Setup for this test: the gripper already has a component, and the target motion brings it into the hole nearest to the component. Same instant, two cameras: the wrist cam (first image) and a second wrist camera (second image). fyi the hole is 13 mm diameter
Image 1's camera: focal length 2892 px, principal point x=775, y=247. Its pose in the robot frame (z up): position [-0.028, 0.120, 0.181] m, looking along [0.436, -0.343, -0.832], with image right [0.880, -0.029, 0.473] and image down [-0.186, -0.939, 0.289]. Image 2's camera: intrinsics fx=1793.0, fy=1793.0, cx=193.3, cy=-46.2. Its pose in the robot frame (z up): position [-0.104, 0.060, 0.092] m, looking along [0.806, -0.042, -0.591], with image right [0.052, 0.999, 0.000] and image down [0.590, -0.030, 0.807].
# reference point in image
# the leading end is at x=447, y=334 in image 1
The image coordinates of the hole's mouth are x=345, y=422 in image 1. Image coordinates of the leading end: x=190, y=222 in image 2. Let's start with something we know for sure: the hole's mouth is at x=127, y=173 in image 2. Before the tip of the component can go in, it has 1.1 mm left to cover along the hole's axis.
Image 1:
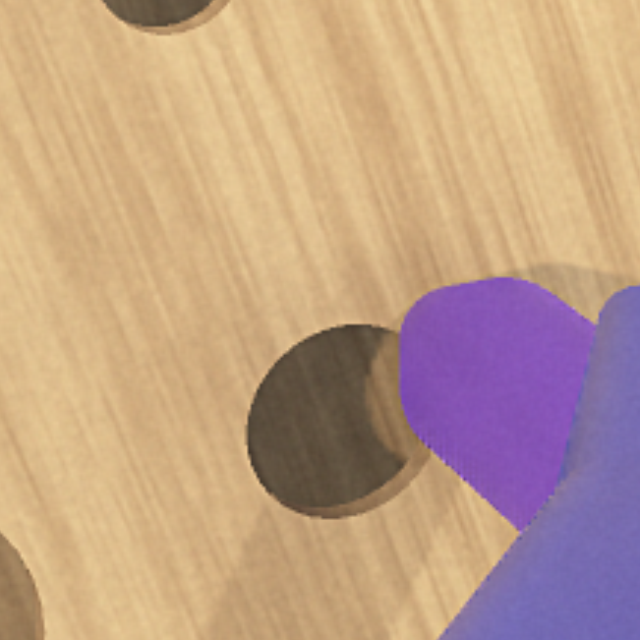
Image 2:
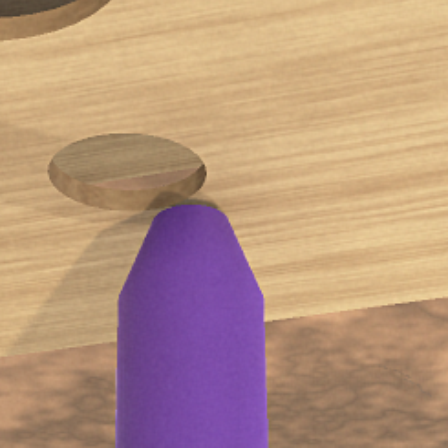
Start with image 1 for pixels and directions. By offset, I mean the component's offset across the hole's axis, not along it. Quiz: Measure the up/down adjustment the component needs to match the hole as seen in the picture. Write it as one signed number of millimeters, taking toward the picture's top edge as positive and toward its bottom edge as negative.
-5.1 mm
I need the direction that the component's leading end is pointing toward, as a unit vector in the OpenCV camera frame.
[-0.47, -0.29, 0.83]
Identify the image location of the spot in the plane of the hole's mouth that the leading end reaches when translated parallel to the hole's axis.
x=440, y=329
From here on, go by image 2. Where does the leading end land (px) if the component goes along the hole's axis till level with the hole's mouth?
x=190, y=211
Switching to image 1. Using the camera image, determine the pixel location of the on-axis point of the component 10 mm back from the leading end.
x=510, y=386
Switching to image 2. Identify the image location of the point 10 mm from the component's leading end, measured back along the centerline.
x=191, y=333
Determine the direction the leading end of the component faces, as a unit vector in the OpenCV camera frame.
[0.00, -0.81, 0.59]
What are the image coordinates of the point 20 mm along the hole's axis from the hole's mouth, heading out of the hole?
x=121, y=406
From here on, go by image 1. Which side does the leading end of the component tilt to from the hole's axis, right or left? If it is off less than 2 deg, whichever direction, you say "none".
none
